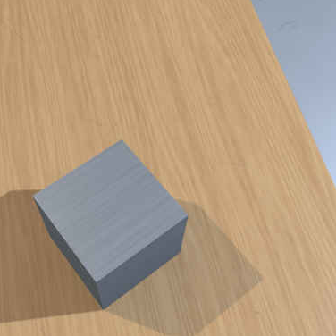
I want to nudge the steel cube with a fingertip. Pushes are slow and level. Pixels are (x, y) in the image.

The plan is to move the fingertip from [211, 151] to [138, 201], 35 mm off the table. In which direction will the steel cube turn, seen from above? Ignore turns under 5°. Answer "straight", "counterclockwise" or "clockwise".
straight
